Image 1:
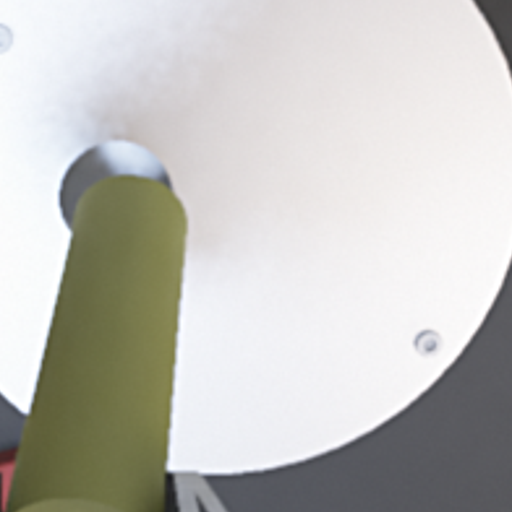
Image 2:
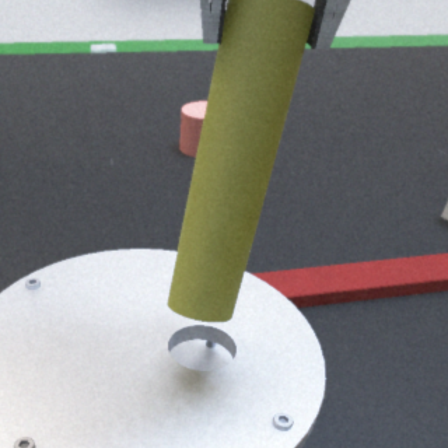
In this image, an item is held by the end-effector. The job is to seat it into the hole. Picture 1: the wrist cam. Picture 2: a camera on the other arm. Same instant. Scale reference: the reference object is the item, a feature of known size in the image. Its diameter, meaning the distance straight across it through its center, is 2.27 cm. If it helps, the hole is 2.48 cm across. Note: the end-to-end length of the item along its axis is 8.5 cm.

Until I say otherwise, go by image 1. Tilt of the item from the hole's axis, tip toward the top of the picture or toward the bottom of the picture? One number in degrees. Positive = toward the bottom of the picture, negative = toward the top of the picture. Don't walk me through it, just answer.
-18
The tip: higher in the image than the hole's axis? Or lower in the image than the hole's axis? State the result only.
Lower
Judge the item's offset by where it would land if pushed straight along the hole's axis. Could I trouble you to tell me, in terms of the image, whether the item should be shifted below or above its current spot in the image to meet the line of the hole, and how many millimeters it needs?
Above, 1.2 mm
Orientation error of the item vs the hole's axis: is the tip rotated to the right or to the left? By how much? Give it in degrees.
8 degrees right
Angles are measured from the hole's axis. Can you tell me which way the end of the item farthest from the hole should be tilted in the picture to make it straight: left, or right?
Right
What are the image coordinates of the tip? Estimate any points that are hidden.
(130, 223)
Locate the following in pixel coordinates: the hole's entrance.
(115, 198)
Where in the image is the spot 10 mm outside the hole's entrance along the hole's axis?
(118, 210)
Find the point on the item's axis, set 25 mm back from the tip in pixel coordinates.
(119, 297)
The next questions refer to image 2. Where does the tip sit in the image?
(199, 309)
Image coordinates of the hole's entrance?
(202, 346)
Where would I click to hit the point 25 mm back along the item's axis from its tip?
(216, 235)
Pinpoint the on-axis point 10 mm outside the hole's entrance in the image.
(204, 325)
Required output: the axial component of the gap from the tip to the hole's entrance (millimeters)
15.7
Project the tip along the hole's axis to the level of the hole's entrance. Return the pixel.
(196, 344)
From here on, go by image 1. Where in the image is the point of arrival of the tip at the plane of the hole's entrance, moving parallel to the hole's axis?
(125, 204)
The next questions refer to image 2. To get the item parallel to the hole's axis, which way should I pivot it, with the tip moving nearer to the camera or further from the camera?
Further
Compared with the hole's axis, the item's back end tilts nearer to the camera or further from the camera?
Further
